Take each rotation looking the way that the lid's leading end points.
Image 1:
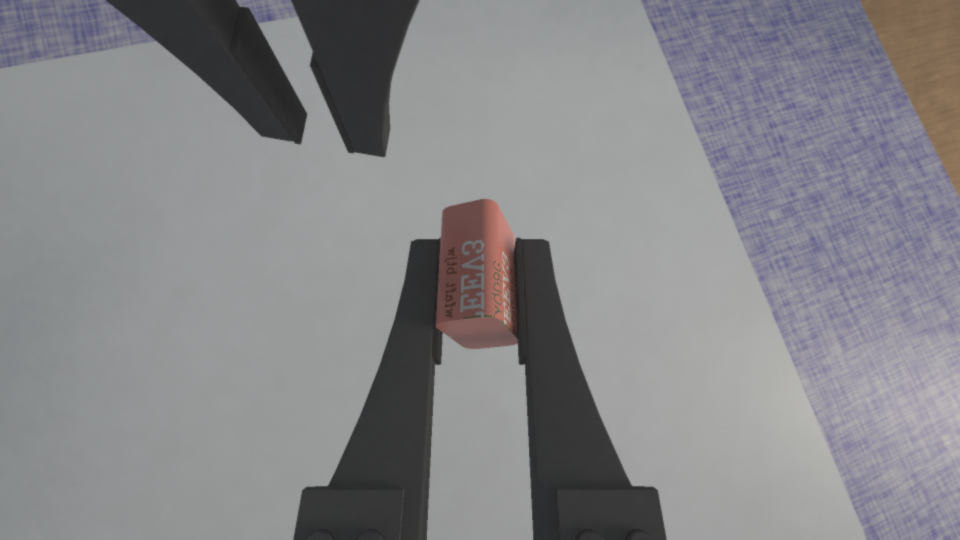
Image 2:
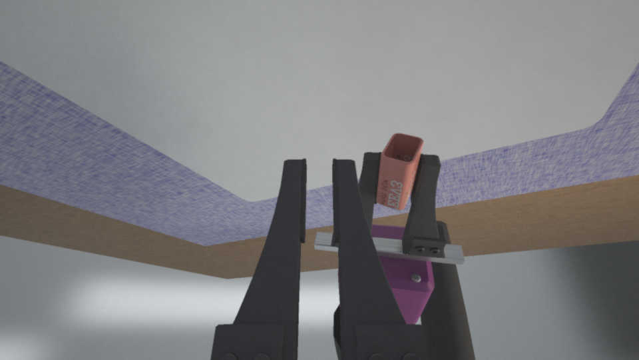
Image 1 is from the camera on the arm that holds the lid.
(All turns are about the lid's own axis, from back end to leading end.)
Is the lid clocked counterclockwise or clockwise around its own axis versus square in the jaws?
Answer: Counterclockwise

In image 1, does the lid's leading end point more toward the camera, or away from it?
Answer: Away

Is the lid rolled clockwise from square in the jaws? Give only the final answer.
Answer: No
